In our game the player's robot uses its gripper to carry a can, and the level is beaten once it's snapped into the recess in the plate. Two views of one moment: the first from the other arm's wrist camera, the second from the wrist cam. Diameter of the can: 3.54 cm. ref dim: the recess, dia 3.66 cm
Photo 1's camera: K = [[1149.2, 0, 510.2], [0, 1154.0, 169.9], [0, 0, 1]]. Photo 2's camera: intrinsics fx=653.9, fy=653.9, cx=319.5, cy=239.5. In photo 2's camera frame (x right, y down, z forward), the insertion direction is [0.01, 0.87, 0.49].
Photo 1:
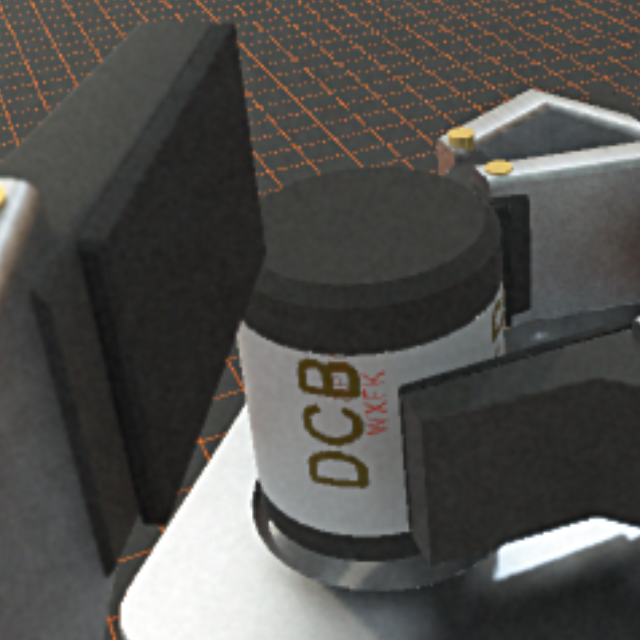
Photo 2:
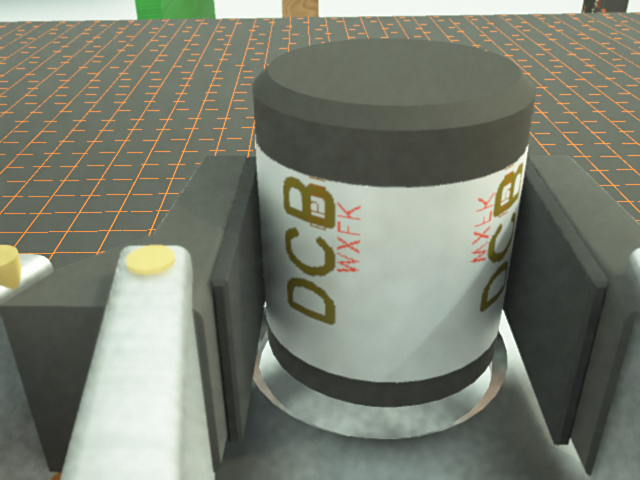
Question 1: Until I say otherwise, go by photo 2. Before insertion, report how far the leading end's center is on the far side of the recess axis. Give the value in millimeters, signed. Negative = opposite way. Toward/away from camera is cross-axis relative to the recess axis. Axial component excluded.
1.0
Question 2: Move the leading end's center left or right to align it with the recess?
left
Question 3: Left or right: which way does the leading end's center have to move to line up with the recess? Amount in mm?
0.8 mm left
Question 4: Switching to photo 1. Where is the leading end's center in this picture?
(385, 481)
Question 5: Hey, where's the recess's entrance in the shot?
(394, 483)
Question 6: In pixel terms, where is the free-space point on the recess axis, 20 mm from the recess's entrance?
(385, 369)
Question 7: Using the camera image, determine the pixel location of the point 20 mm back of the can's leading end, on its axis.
(376, 366)
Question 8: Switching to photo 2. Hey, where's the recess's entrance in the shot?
(374, 341)
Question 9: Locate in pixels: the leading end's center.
(379, 336)
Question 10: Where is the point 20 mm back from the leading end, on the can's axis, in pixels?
(384, 225)
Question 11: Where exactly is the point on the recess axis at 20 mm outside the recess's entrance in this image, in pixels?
(379, 229)
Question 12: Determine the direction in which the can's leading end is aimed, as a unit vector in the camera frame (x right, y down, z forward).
[0.01, 0.87, 0.49]
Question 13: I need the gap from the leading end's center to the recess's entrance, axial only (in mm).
0.2
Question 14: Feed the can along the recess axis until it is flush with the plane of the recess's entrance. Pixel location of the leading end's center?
(379, 337)
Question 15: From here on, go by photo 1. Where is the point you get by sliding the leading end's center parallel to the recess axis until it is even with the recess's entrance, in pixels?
(385, 481)
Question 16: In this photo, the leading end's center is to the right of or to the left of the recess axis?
left
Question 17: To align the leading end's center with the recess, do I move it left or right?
right
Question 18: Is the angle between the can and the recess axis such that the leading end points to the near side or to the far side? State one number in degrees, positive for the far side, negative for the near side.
0
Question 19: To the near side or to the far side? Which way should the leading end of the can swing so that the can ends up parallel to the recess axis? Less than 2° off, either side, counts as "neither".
neither
